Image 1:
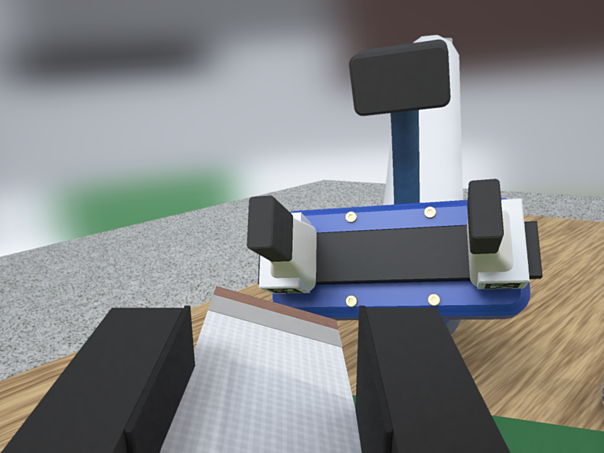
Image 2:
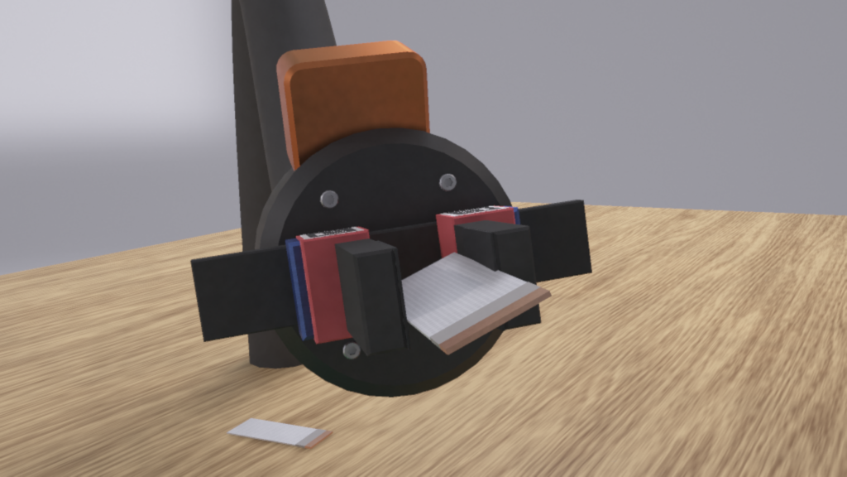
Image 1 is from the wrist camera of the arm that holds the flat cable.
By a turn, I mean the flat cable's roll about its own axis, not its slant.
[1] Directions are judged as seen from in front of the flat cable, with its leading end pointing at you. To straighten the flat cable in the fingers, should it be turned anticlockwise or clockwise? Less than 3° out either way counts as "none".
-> Clockwise
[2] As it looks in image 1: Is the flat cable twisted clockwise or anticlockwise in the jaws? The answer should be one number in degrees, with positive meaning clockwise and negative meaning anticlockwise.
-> 18
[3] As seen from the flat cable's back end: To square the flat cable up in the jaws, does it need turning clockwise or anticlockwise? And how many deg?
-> Anticlockwise, 18°
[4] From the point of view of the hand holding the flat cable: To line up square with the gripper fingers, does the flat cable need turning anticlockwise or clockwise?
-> Anticlockwise
